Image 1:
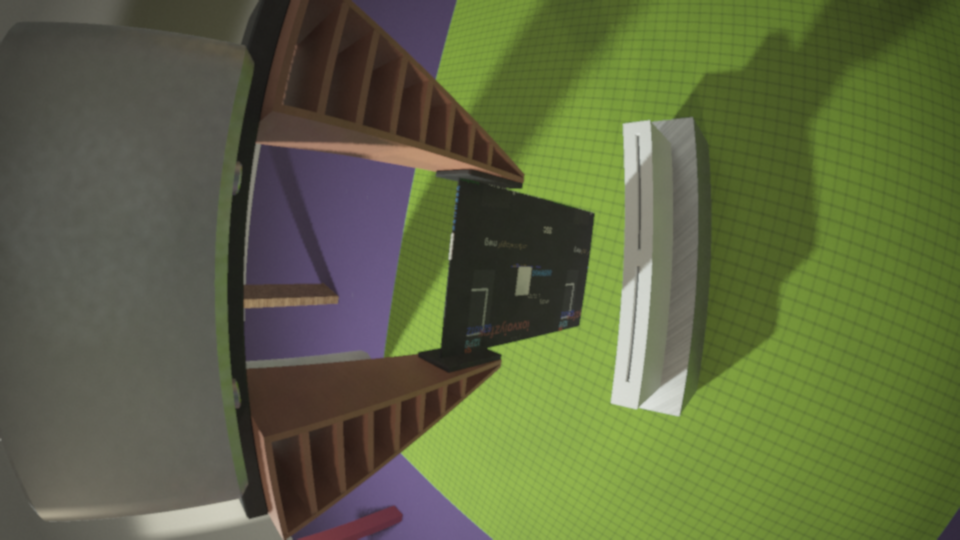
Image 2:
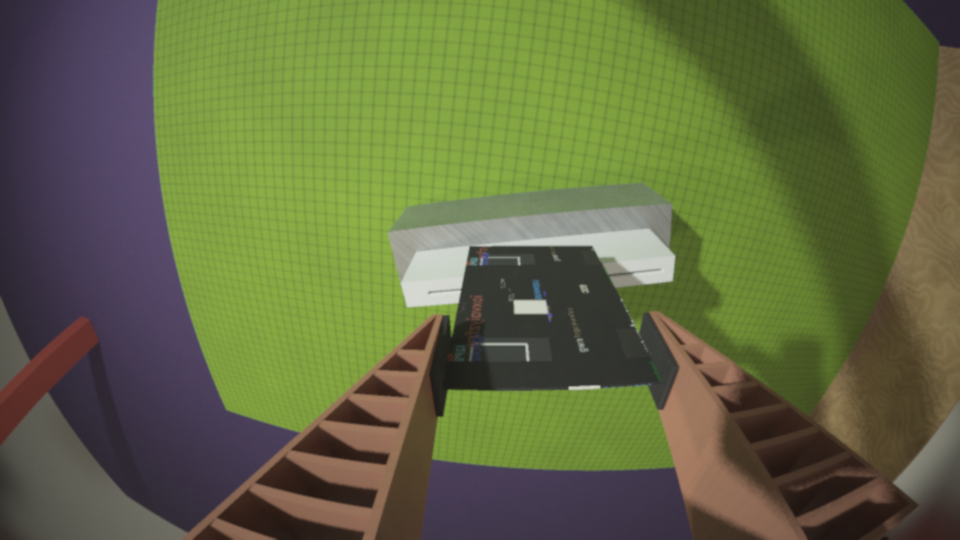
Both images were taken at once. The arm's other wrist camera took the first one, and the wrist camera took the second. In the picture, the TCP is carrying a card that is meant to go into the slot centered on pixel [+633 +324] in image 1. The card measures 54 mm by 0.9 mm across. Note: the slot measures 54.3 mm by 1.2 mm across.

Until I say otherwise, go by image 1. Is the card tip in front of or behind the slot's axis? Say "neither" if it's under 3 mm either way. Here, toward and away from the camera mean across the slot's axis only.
Behind
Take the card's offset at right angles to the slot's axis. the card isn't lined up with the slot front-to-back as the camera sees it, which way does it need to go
forward, toward the camera
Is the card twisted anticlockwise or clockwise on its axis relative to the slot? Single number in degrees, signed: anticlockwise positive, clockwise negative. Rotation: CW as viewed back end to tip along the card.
-5.9
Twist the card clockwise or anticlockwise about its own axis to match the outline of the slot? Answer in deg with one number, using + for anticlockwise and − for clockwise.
+5.9
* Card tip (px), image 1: (587, 270)
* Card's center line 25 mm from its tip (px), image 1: (559, 270)
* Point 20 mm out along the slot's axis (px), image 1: (617, 330)
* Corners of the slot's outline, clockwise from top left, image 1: (636, 268), (639, 268), (629, 378), (626, 378)
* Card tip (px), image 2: (531, 246)
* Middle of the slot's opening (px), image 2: (484, 288)
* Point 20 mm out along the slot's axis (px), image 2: (482, 310)
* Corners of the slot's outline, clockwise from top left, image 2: (431, 292), (538, 282), (538, 284), (431, 294)
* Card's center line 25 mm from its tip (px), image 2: (536, 272)
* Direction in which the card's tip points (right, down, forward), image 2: [0.05, -0.45, 0.89]
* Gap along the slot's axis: 7 mm
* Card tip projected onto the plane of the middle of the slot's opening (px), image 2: (530, 239)
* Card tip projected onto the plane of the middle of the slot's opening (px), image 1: (594, 270)
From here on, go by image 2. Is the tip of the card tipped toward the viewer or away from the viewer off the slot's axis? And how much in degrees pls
0.0°
